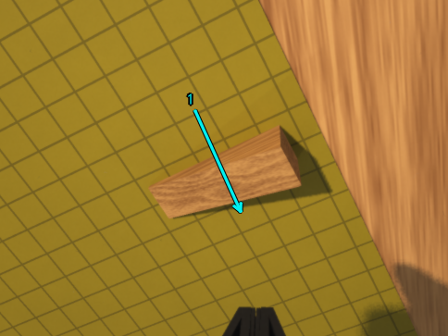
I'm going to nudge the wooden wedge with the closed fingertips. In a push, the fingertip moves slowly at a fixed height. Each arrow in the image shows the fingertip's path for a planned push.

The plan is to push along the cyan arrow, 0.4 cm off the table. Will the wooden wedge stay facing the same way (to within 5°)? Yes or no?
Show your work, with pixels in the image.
The push goes from (195, 110) to (240, 211).
In the image, it goes mostly down.
The center of mass is at (238, 172). Projected to the push's height, it's at (239, 167).
The push's line passes left of the center of mass.
Pushing down, left of the center of mass, turns it counterclockwise.
Answer: No
